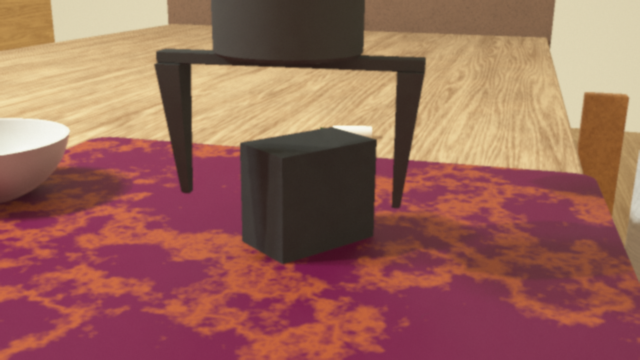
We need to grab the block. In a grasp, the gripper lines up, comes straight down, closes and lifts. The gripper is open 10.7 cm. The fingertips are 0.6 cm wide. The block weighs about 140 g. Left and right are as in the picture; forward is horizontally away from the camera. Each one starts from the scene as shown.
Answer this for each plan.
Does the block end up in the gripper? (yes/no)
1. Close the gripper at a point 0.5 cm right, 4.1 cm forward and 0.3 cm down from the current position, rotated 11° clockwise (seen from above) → yes
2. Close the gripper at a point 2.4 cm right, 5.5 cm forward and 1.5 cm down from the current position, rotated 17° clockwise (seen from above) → yes
